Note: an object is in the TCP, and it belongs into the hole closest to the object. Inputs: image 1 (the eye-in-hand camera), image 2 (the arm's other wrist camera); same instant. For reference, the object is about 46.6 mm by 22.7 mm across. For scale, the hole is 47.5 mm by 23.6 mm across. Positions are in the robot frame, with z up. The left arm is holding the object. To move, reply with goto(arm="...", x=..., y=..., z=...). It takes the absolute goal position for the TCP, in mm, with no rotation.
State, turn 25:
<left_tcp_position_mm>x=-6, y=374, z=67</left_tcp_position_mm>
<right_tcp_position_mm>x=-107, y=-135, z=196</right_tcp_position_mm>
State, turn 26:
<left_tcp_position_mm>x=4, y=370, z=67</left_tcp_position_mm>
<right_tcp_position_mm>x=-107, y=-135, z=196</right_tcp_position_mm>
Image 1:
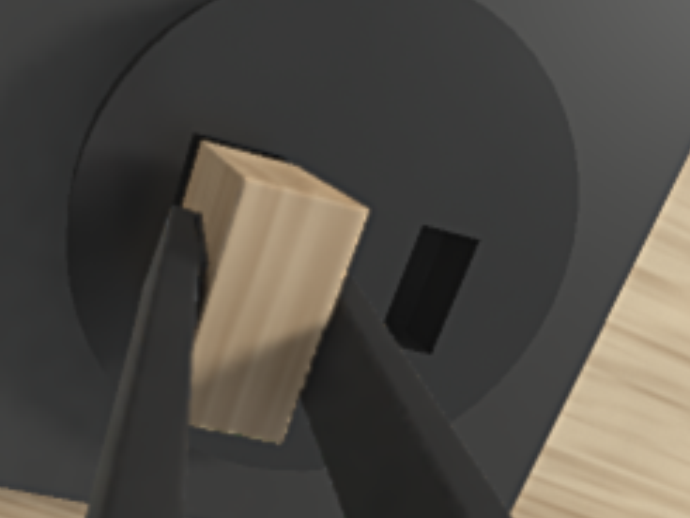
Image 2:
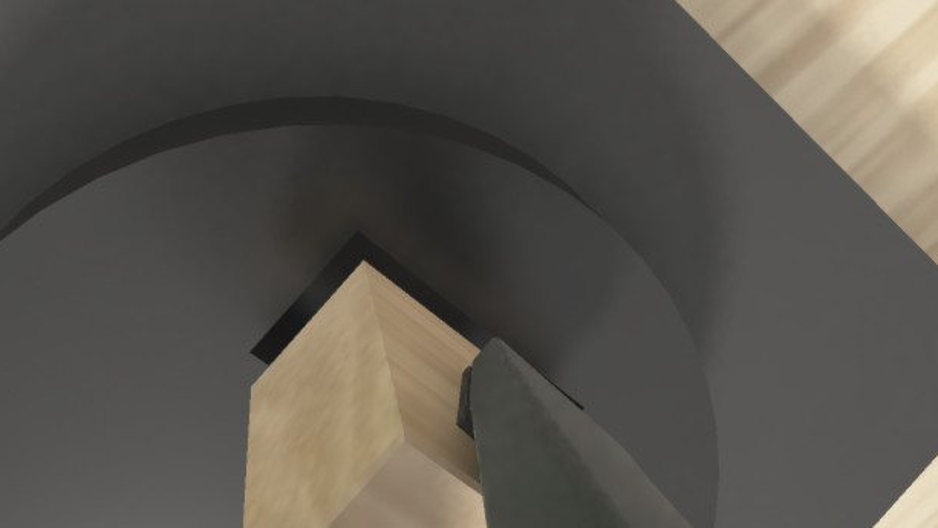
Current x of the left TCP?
4 mm
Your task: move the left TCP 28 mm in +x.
goto(arm="left", x=32, y=370, z=67)
